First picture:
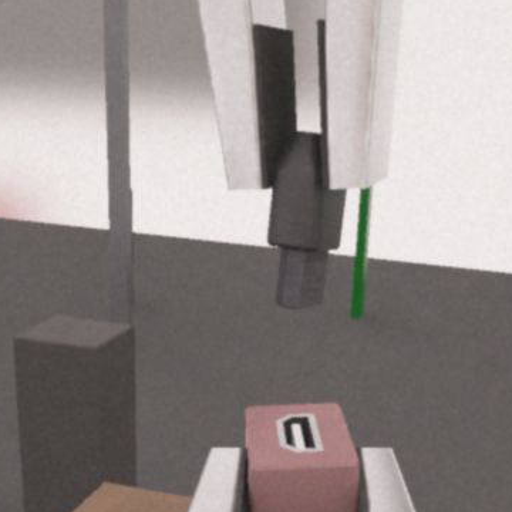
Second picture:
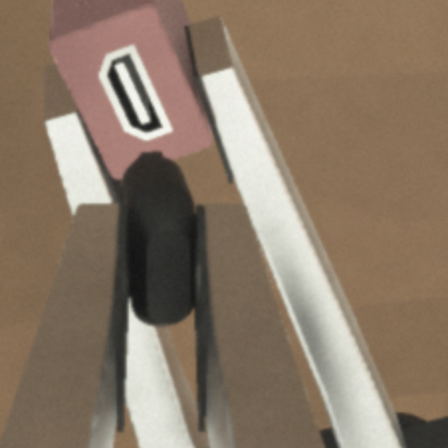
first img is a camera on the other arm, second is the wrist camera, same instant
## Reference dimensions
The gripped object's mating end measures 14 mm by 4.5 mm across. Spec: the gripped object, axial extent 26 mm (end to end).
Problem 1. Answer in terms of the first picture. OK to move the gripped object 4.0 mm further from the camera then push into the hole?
Not yet. Swing the gripped object's tail end 7° to the left and 8° nearer to the camera, pivoting on its tip. Roll it 22° anticlockwise, as seen from its tail end. Then make that move, and slide it straight in.
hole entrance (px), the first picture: (298, 432)
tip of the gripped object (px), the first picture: (297, 304)
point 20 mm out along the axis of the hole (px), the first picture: (296, 321)
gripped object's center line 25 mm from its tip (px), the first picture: (316, 143)
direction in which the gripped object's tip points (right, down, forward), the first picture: [-0.11, 0.97, 0.20]
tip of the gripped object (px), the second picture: (145, 197)
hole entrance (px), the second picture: (132, 96)
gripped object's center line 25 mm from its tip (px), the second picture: (167, 274)
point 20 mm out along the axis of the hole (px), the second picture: (135, 160)
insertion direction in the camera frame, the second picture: [-0.05, -0.47, 0.88]
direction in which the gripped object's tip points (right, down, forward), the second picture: [-0.13, -0.30, 0.94]
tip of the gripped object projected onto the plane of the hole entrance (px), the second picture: (141, 117)
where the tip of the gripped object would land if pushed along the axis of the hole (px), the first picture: (299, 441)
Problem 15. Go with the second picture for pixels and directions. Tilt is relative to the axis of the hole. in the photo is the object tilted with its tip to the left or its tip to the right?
left
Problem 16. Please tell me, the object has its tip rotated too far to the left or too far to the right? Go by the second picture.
Too far to the left.
